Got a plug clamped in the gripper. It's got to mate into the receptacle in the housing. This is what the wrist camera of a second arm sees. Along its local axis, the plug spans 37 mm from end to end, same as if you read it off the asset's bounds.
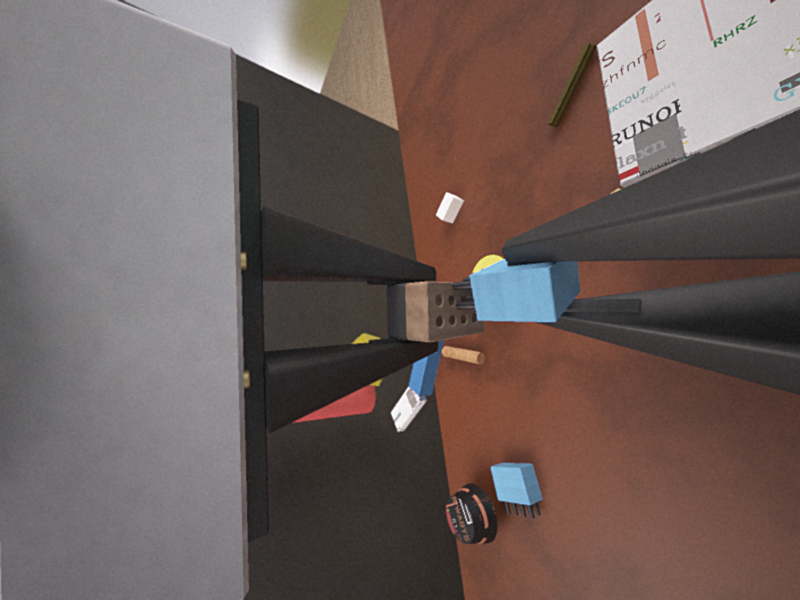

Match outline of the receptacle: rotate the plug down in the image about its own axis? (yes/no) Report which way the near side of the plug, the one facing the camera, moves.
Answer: No
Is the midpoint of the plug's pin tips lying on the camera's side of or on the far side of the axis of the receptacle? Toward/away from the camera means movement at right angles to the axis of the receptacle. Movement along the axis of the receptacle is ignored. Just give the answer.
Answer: Far side
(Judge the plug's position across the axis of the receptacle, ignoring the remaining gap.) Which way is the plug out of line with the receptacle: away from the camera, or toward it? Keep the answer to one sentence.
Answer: It is out of line away from the camera.
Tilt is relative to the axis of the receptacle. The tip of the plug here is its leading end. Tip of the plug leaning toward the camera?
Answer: Yes
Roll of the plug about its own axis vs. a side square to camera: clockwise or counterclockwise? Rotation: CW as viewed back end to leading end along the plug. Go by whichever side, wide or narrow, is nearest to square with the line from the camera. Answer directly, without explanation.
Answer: Counterclockwise
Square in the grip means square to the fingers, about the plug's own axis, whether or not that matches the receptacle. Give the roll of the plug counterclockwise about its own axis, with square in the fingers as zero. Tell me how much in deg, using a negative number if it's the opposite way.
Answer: -28
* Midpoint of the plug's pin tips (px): (470,287)
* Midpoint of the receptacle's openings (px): (458,309)
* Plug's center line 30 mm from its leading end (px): (546,282)
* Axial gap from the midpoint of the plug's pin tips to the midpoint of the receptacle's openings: 1 mm
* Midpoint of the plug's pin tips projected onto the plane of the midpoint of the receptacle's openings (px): (469,287)
